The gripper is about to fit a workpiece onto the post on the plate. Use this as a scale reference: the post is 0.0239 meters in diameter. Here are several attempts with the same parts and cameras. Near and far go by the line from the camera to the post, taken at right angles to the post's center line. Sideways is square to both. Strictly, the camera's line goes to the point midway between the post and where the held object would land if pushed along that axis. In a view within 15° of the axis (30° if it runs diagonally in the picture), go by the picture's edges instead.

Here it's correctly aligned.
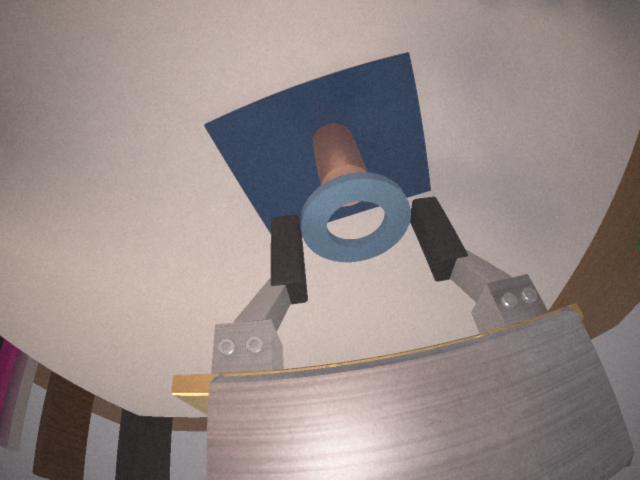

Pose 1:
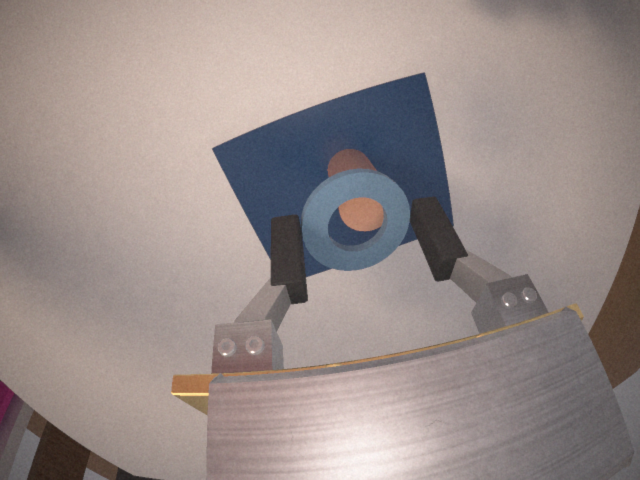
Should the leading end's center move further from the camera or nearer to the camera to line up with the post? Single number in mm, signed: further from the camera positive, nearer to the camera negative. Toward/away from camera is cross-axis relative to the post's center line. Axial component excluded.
-2.6

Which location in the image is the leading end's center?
(355, 220)

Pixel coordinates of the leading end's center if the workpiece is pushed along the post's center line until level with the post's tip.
(354, 217)

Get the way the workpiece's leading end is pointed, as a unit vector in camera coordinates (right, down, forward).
[-0.17, -0.53, 0.83]

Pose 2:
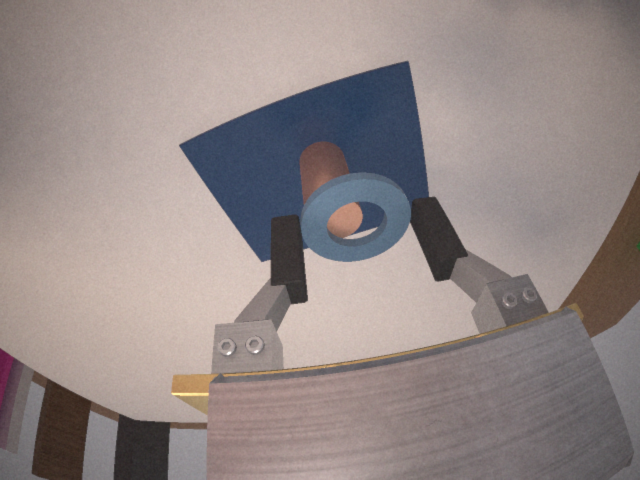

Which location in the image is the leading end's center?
(355, 217)

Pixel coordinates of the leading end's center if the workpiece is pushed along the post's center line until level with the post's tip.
(355, 217)

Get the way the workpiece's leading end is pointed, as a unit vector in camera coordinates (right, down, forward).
[-0.10, -0.72, 0.69]

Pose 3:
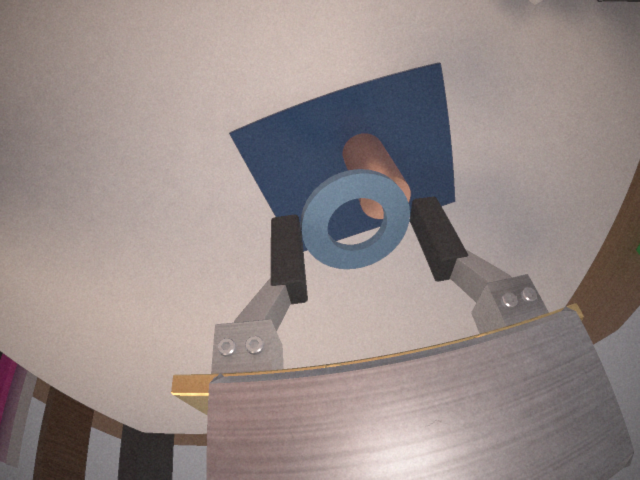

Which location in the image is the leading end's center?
(355, 219)

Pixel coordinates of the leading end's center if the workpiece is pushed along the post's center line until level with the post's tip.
(349, 202)

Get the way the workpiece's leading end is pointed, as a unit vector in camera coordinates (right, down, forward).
[-0.16, -0.57, 0.81]
